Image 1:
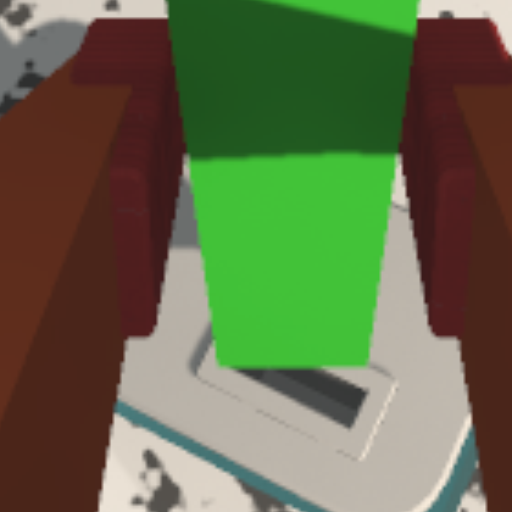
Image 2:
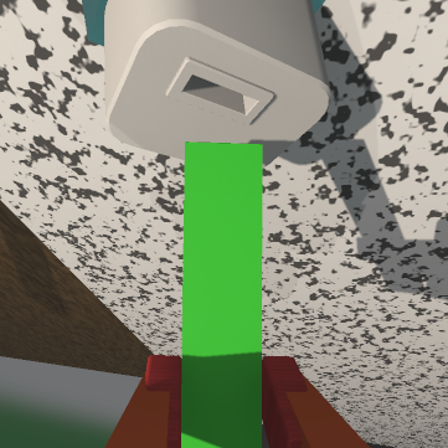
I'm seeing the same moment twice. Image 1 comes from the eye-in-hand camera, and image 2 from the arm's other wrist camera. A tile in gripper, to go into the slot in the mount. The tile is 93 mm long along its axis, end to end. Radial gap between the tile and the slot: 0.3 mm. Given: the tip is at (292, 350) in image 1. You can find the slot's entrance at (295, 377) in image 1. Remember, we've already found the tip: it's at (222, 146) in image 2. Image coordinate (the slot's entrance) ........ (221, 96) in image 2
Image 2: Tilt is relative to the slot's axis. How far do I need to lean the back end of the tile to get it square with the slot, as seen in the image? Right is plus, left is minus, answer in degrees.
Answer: 7°
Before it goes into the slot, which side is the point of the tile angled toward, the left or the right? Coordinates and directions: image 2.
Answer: It's angled toward the right.
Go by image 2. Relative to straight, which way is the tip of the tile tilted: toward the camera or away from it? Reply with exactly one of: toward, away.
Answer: toward
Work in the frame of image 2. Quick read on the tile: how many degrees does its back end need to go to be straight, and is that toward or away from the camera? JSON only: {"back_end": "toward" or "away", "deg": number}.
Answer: {"back_end": "toward", "deg": 12}
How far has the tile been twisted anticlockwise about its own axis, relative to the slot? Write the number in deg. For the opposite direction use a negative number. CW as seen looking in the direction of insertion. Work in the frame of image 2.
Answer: 27
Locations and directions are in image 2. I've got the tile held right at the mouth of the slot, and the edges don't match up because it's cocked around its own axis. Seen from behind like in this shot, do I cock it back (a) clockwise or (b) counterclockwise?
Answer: a
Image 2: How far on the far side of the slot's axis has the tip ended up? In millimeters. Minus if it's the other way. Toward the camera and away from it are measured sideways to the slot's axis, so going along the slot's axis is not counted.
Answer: 1
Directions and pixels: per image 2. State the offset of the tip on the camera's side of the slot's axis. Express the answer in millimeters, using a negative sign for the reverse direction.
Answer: -1
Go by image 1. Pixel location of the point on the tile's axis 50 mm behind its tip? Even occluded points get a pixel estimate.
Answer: (292, 154)
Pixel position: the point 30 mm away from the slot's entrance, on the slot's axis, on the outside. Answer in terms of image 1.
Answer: (276, 342)
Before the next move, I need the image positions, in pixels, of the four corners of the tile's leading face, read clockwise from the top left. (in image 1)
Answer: (219, 332), (365, 332), (367, 368), (217, 368)
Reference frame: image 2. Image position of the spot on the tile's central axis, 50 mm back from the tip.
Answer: (221, 338)
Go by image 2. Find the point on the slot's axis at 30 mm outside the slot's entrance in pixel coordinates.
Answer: (232, 195)
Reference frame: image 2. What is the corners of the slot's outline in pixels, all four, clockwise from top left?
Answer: (192, 75), (257, 101), (245, 115), (182, 92)
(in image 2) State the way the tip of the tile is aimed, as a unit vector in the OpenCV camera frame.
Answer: [0.01, -1.00, 0.06]
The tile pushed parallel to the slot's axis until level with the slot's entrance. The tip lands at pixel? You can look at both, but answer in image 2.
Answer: (217, 101)
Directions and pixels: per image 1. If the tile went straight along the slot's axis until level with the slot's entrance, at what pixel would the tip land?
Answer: (300, 366)
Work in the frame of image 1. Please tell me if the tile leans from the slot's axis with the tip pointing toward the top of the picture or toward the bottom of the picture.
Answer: Down
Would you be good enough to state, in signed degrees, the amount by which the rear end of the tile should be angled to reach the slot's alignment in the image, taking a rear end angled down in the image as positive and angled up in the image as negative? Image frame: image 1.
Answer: +13°
